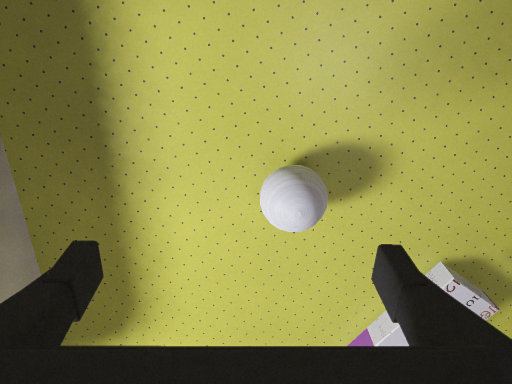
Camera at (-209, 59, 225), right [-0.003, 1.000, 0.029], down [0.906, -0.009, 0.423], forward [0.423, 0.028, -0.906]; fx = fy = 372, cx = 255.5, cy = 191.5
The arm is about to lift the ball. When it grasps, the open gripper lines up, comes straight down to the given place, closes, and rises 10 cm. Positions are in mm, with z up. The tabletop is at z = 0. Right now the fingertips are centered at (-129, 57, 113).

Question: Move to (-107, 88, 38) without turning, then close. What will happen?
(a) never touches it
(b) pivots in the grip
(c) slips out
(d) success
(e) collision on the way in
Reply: c

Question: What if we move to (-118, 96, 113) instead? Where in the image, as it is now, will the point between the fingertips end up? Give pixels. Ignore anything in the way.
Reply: (344, 282)

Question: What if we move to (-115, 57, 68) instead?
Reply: (241, 230)
